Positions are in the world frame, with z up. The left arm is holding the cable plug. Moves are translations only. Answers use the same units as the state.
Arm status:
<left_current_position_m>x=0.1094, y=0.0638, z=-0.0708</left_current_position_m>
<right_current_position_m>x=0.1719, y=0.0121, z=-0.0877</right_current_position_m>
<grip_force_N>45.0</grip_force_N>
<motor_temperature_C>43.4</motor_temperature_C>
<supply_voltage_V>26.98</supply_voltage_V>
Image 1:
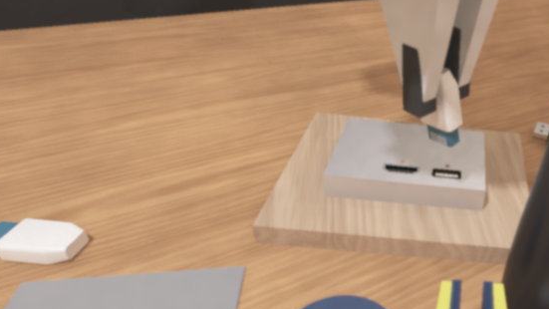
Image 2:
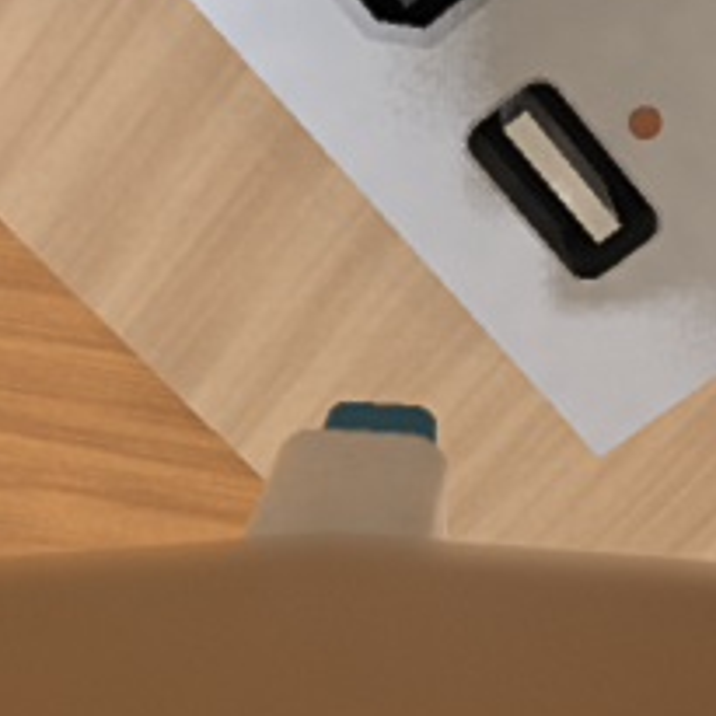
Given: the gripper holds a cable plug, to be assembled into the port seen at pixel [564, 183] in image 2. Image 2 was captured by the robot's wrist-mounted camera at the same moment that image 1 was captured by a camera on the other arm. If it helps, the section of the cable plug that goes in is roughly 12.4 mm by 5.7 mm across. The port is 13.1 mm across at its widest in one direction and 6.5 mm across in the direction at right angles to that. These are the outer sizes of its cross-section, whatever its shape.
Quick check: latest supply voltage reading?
26.98 V
